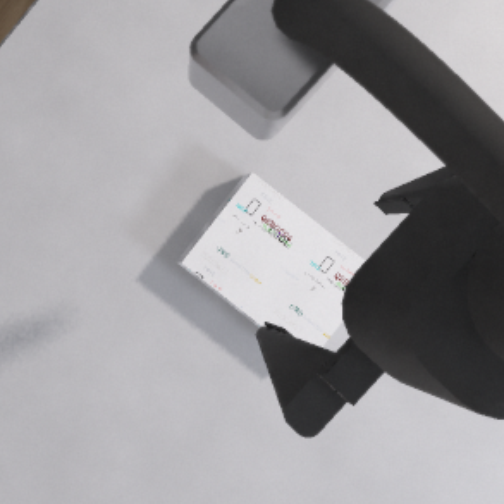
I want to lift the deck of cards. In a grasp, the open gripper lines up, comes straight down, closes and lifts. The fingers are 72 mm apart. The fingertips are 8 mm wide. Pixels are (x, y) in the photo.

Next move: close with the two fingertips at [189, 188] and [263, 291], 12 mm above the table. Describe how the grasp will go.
A finger hits the deck of cards on the way in.
